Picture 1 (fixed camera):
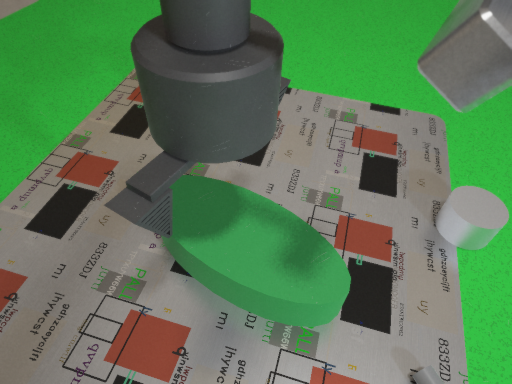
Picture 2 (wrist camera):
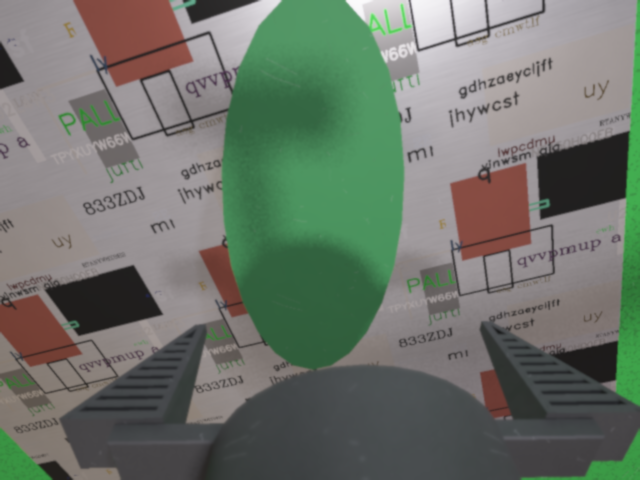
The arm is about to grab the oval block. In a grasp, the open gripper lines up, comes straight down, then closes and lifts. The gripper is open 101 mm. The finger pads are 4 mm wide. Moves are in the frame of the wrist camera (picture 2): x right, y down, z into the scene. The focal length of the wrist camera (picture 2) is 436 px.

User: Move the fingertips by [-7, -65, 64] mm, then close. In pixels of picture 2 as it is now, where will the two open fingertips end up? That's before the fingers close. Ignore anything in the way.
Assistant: [224, 176] and [420, 175]

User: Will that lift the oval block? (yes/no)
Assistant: yes

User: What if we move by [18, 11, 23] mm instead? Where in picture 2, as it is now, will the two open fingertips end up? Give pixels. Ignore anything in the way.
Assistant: [264, 343] and [503, 340]

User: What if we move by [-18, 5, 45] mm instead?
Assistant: [193, 319] and [407, 317]

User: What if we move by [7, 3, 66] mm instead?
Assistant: [253, 308] and [448, 306]
